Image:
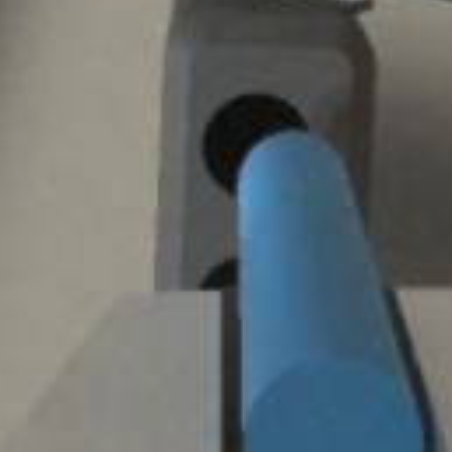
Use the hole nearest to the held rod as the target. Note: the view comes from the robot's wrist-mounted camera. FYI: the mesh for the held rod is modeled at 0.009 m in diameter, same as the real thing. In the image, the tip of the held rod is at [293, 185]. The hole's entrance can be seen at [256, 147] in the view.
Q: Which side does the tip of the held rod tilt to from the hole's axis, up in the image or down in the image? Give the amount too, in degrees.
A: 1° down
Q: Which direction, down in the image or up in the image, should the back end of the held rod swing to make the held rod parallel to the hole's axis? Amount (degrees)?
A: 1° down
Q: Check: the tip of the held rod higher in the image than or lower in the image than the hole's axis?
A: Lower
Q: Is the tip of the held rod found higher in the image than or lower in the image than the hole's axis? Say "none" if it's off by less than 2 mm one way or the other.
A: none
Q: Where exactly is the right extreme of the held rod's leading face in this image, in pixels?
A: [348, 185]
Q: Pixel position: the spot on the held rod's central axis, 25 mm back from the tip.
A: [306, 270]
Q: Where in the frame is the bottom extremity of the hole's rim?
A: [256, 201]
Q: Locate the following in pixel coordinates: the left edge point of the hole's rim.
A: [201, 147]
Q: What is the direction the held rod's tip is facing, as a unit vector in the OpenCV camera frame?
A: [0.00, -0.05, 1.00]
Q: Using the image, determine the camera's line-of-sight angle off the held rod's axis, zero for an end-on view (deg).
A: 13
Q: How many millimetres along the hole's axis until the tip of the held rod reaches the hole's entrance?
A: Hard to tell when looking along the axis: about 0 to 12 mm. A side view would help.
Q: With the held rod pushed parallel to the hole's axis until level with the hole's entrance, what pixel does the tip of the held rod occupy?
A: [289, 165]
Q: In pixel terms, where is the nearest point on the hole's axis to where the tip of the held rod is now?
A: [258, 166]
